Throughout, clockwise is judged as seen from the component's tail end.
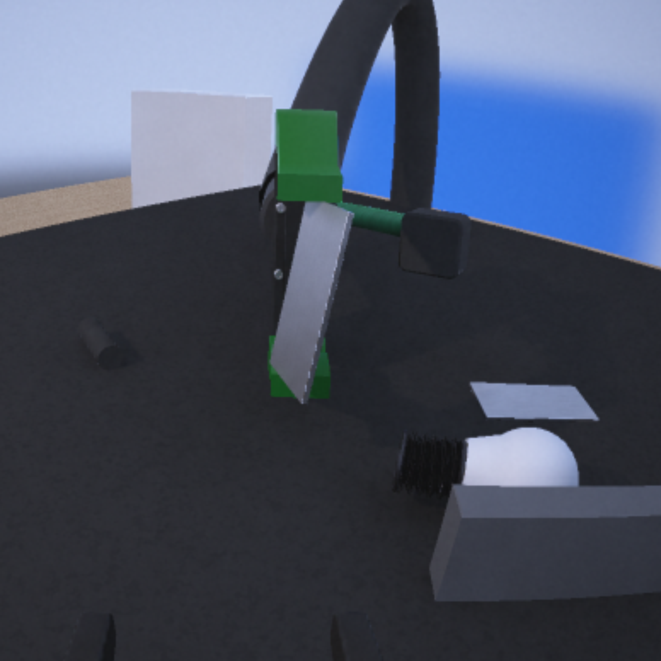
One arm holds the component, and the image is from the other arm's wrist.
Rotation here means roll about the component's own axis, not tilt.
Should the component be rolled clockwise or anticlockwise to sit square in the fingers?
clockwise

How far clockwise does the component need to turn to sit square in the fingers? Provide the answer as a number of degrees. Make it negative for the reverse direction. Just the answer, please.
11
